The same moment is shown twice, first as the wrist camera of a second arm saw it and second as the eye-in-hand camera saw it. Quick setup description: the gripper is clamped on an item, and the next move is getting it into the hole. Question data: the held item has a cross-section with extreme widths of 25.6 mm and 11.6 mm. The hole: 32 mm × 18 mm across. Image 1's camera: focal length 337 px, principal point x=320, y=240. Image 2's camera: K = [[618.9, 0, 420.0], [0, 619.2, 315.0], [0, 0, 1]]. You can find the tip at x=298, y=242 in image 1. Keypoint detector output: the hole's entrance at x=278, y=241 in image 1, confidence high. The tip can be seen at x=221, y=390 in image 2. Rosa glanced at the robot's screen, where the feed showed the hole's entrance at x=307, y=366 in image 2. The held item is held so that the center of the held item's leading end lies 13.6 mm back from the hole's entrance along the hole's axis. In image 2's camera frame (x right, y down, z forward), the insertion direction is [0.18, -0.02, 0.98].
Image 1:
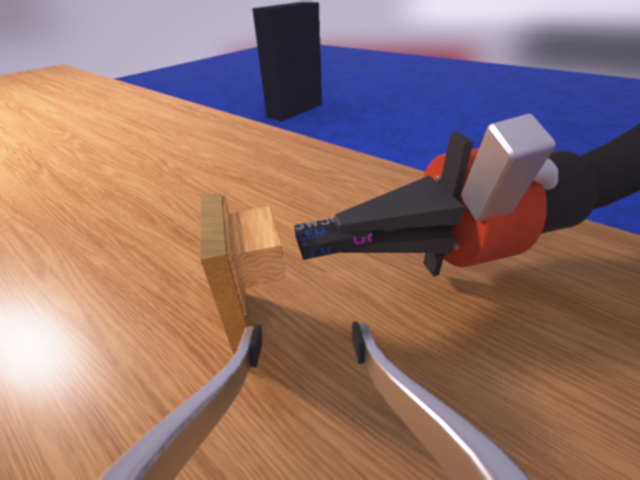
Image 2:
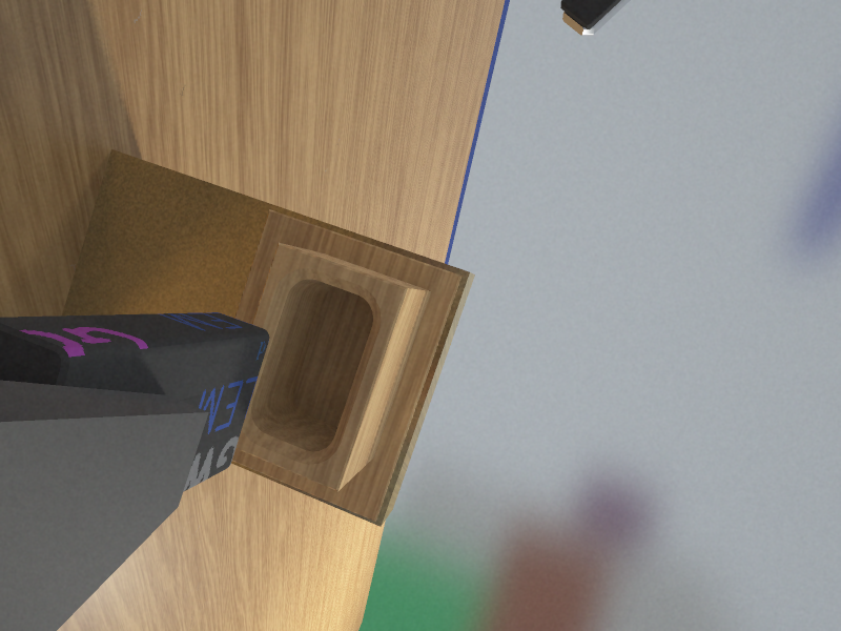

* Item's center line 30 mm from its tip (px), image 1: x=341, y=233
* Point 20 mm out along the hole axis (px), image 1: x=309, y=235
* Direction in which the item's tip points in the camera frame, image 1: [-0.97, 0.19, -0.18]
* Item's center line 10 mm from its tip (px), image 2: x=190, y=399
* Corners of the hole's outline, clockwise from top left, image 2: x=291, y=271, x=377, y=302, x=323, y=461, x=240, y=427
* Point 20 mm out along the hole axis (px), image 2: x=262, y=378
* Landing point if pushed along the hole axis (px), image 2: x=256, y=381
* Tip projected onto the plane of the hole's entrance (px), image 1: x=278, y=246

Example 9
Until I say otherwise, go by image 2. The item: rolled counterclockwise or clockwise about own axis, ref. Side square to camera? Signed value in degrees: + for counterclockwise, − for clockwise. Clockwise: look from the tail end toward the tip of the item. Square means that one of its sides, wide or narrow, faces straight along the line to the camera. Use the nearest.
-34

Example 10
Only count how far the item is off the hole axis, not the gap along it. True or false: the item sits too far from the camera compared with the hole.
True

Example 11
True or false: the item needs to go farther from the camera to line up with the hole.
False

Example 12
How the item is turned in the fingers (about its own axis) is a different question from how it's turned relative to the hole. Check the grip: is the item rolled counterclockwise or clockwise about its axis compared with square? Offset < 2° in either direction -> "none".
none
